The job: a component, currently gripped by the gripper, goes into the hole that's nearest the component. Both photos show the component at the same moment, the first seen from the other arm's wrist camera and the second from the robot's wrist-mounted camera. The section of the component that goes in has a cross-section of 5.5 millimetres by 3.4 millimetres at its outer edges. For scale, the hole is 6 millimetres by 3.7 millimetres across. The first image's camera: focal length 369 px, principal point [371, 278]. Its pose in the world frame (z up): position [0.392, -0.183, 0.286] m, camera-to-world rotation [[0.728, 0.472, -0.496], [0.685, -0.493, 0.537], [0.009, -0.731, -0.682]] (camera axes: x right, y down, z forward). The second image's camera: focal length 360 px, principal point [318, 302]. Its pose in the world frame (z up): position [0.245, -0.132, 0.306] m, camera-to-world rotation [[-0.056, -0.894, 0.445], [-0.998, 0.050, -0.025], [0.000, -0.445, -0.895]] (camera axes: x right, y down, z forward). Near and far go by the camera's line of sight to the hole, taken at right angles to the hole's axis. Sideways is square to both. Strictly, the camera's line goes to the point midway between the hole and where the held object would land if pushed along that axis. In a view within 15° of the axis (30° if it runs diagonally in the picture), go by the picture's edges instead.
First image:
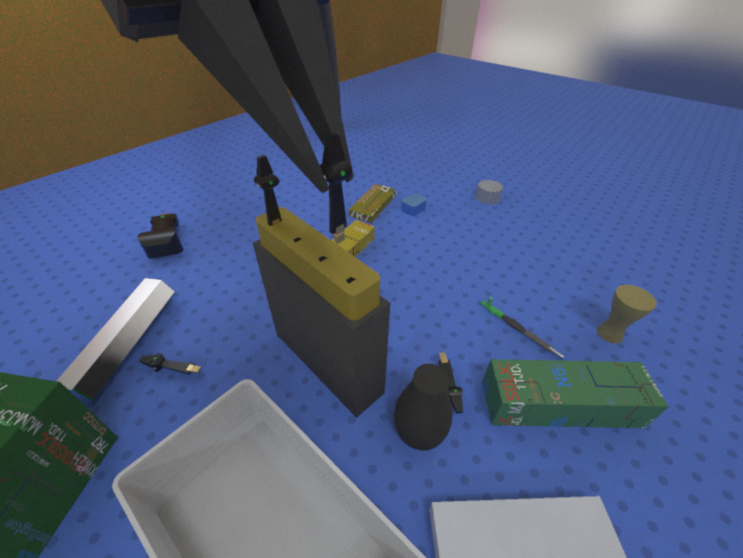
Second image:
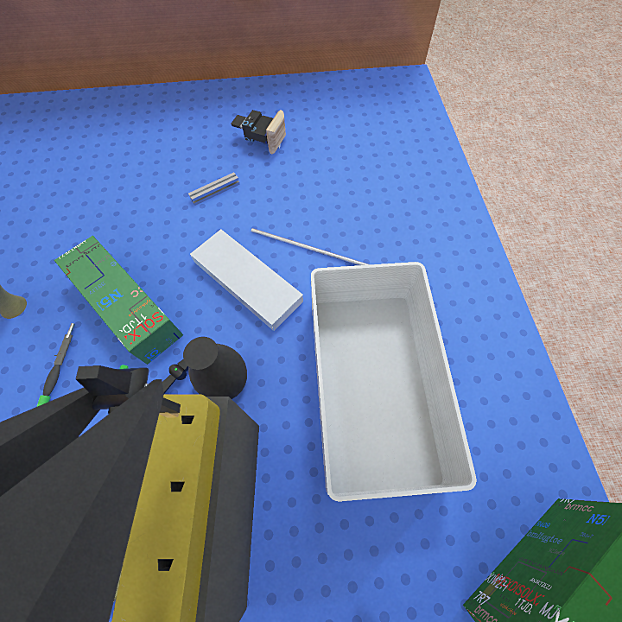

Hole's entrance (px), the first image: [350, 279]
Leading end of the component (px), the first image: [339, 240]
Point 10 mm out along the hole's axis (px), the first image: [349, 267]
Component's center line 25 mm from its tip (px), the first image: [336, 200]
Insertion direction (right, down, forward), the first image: [-0.01, 0.73, 0.68]
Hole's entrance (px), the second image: [187, 419]
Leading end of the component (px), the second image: [173, 413]
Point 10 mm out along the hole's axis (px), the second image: [179, 416]
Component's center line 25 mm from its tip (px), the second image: [145, 399]
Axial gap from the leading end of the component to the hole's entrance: 30.5 mm
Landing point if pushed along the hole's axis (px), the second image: [197, 424]
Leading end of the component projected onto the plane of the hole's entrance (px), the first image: [341, 282]
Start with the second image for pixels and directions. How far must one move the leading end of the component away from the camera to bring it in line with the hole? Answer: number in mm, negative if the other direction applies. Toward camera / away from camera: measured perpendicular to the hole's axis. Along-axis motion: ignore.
5.5
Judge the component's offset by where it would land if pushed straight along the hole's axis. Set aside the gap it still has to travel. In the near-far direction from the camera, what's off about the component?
It's too near the camera.
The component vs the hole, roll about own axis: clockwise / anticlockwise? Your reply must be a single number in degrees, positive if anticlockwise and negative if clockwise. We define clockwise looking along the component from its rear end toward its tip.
3
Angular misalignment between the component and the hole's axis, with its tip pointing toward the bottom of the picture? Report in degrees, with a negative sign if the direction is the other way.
0
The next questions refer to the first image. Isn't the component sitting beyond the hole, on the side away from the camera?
No
